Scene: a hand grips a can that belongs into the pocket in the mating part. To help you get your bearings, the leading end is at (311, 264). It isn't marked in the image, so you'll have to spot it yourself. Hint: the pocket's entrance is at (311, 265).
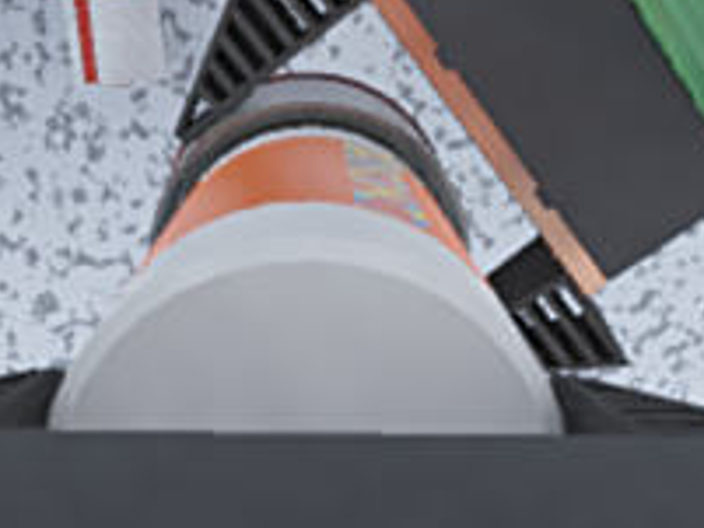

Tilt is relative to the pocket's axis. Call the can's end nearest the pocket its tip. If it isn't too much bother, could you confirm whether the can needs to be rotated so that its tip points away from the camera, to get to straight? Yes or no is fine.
No
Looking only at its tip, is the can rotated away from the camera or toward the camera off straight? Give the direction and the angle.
Away from the camera, 3.1°
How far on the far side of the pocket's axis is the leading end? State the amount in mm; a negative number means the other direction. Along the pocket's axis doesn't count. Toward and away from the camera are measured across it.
-1
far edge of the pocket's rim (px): (319, 397)
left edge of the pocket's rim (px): (165, 274)
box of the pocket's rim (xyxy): [165, 119, 455, 397]
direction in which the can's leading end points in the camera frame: [-0.04, -0.29, 0.96]
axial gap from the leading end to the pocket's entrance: 2 mm
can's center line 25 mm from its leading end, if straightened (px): (313, 304)
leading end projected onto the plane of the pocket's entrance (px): (311, 262)
